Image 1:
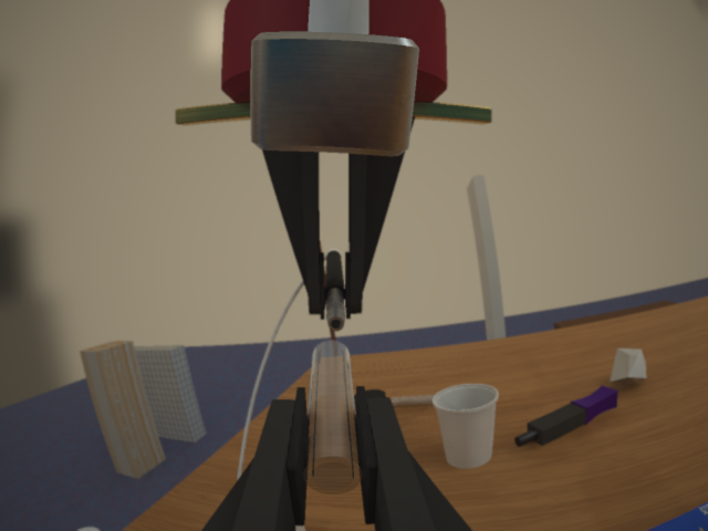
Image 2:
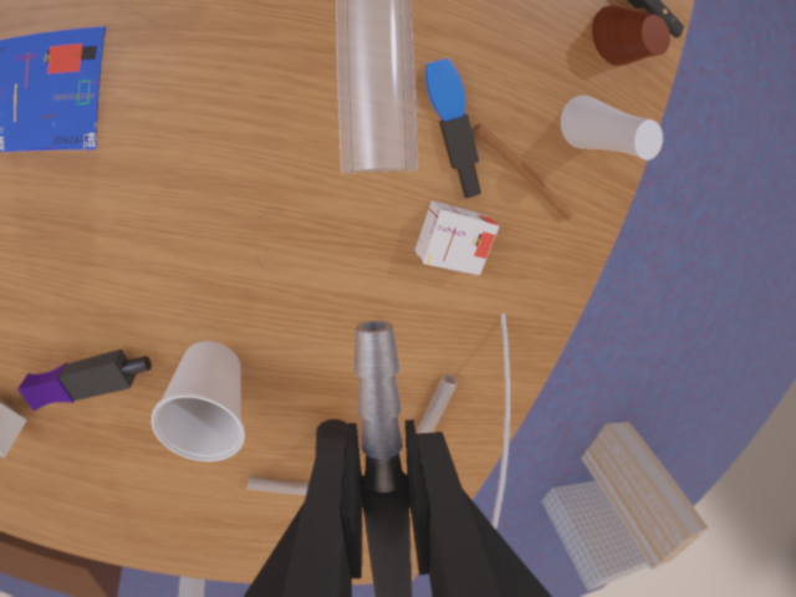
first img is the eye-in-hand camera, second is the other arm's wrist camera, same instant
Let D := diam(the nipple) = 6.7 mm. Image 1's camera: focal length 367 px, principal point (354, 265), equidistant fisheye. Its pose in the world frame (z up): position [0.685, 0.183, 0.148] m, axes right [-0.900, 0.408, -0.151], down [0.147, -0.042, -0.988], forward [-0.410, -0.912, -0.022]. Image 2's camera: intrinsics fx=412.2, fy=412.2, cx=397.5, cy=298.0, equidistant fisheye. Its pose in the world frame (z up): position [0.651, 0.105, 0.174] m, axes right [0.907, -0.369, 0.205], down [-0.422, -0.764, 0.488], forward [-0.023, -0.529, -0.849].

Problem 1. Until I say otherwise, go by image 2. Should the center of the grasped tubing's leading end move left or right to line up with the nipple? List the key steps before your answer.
Leading end at (379, 171), nipple at (374, 326)
Gap along the axis ≈ 20.9 mm
Pushed straight on, it lands at (386, 324)
Its miss has a component of 12.1 px right
Scale that way ≈ 7.18 px/mm
Offset = 12.1 / 7.18 = 1.7 mm
So: left
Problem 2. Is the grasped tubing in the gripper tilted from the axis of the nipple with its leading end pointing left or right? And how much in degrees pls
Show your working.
Leading end at (379, 171)
20 mm back along its center line: (374, 26)
If it were straight, that would be at (374, 26)
The difference has a component of 0.0 px right
At about 7.65 px/mm, that's 0.0 / 7.65 = 0.0 mm
Its rear end leans asin(0.0 / 20) = 0° that way
So: 0°
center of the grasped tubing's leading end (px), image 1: (331, 356)
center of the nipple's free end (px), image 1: (336, 324)
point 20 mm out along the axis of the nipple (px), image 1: (337, 352)
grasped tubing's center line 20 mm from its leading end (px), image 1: (331, 398)
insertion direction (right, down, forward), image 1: [-0.06, -0.25, 0.97]
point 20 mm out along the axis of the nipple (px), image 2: (366, 179)
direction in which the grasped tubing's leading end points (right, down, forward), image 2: [0.04, 0.96, 0.29]
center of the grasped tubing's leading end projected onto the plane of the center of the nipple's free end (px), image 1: (330, 325)
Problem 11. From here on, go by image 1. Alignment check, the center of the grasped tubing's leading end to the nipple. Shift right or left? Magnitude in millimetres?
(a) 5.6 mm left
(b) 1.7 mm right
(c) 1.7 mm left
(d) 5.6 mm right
b
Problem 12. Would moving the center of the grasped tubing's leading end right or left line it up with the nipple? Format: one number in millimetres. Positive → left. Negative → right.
-1.7
